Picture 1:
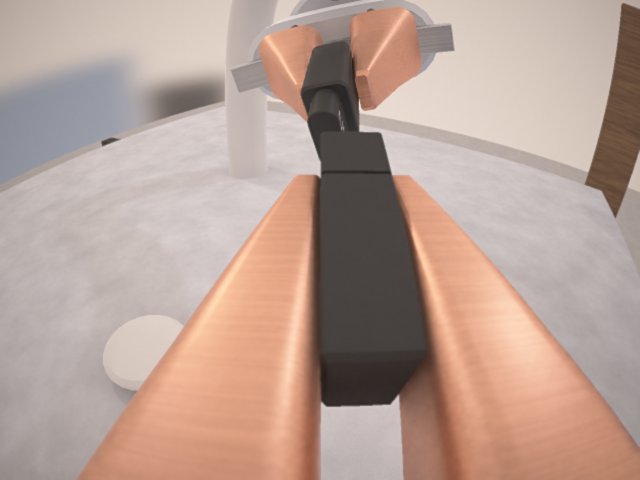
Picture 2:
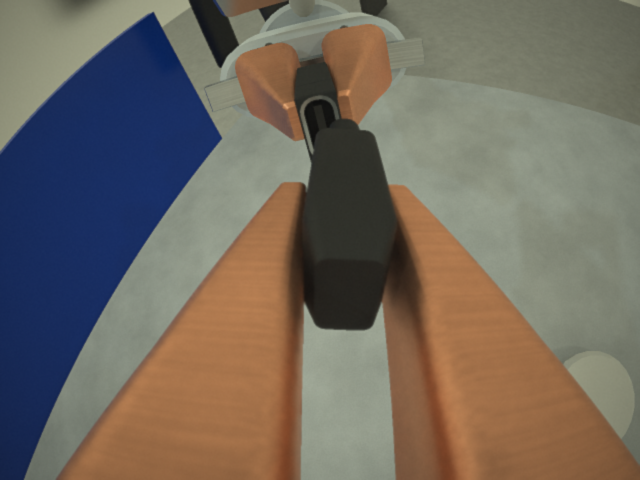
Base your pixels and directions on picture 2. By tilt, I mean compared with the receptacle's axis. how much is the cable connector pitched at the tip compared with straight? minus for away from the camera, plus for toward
-3.5°

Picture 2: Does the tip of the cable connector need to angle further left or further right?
Further left

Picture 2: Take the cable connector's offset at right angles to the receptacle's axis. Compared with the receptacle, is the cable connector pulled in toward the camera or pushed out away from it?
Pushed out

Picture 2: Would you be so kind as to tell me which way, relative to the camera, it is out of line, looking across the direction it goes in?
Away from the camera

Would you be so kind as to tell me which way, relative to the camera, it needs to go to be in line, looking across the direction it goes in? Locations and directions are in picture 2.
Toward the camera

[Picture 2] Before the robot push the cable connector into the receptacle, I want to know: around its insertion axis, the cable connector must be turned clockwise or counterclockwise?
Counterclockwise

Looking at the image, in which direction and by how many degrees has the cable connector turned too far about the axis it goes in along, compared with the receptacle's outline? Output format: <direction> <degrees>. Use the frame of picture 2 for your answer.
clockwise 13.9

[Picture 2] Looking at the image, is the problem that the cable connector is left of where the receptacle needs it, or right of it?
It's right of it.

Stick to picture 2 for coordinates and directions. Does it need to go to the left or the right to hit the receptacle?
left

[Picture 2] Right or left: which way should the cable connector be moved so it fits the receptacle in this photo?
left
